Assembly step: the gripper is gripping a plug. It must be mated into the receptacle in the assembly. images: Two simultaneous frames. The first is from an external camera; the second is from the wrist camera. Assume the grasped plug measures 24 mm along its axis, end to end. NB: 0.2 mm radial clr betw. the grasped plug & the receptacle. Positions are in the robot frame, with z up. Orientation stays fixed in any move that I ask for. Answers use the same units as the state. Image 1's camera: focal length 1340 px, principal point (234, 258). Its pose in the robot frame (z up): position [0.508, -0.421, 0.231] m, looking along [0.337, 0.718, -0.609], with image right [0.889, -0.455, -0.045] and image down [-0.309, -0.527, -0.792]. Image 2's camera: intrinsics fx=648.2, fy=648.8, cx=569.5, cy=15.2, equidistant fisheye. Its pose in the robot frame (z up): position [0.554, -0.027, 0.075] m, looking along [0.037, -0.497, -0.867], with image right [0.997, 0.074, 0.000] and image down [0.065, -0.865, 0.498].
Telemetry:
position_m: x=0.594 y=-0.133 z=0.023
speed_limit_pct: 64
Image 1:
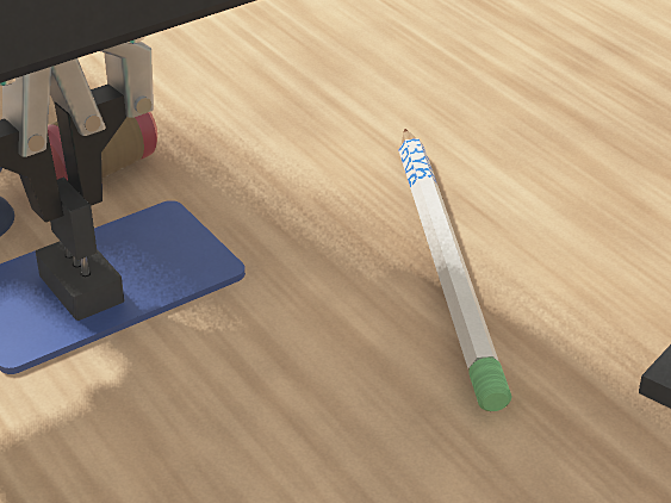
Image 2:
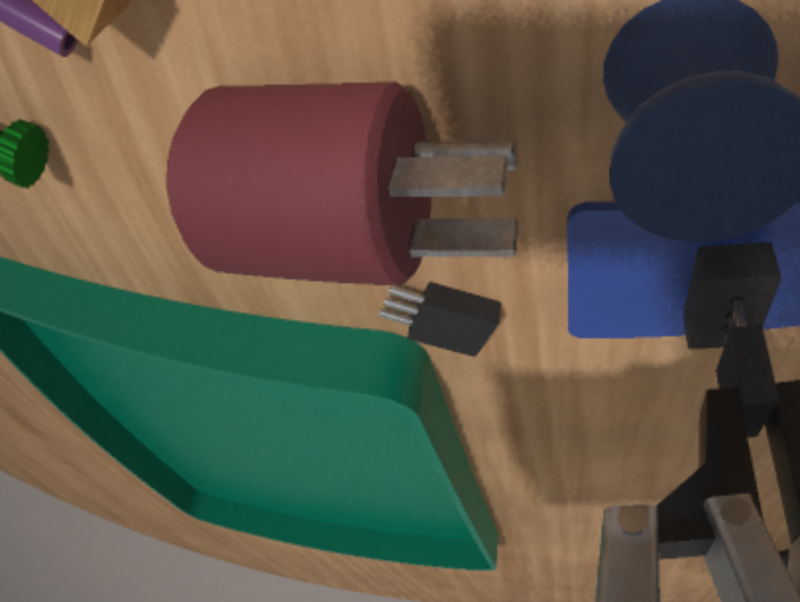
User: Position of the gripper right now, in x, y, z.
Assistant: x=0.594 y=-0.133 z=0.023
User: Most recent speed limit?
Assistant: 64%
